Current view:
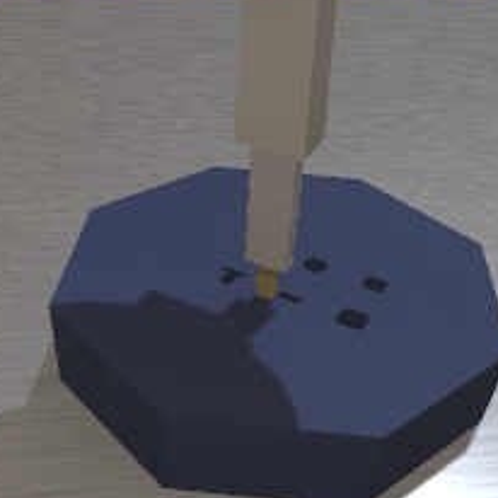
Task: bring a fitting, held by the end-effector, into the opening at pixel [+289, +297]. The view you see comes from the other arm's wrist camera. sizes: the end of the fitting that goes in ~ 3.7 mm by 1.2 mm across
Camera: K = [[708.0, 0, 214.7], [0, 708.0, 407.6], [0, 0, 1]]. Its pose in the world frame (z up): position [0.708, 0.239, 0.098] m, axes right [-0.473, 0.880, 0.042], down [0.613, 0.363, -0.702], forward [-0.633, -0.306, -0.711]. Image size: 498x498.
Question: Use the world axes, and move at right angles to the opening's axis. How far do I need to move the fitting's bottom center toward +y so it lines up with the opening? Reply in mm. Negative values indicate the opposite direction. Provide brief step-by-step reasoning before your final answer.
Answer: Move to the right ≈ 4.0 mm, along [-0.35, 0.94, 0.00]
Move away from the viewer ≈ 0.8 mm, along [-0.94, -0.35, 0.00]
y: 4.0 × 0.94 + 0.8 × -0.35 = 3.5 mm
Answer: 3.5
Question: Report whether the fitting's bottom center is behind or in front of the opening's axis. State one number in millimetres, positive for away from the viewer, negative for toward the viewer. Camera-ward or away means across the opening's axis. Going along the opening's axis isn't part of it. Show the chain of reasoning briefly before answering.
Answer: Bottom at x=265, y=296, opening at x=289, y=297
Gap along the axis ≈ 0.2 mm
Pushed straight in, it lands at x=265, y=297
Its miss has a component of 2.6 px toward the viewer
Scale that way ≈ 3.49 px/mm
Offset = 2.6 / 3.49 = 0.7 mm
Answer: -0.7
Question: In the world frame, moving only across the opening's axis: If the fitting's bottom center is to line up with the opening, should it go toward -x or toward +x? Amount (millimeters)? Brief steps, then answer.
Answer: Move to the right ≈ 4.0 mm, along [-0.35, 0.94, 0.00]
Move away from the viewer ≈ 0.8 mm, along [-0.94, -0.35, 0.00]
x: 4.0 × -0.35 + 0.8 × -0.94 = -2.2 mm
Answer: 2.2 mm -x
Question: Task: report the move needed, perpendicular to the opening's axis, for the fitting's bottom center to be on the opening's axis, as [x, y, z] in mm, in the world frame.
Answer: [-2.1, 3.5, 0.0]
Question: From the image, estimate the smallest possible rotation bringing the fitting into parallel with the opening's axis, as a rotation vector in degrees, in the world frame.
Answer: [0, -3, 0]
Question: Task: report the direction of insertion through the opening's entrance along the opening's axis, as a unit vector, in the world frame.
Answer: [0.00, 0.00, -1.00]
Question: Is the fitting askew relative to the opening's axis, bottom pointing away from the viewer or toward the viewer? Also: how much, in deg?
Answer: 2° away
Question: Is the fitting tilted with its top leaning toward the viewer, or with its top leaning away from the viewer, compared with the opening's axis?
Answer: Toward
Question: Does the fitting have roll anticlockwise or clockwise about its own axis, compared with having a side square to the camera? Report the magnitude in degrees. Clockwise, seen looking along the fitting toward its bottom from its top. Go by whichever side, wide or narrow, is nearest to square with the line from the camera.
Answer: Hard to tell from this view: somewhere between 57° clockwise and 13° clockwise. I'd look again from closer, or from another side.
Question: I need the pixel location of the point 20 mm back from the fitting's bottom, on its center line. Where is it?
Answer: x=274, y=190
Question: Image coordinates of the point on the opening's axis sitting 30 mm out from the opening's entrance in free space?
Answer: x=314, y=124
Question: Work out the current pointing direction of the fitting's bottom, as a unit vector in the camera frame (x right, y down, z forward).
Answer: [-0.01, 0.67, 0.74]
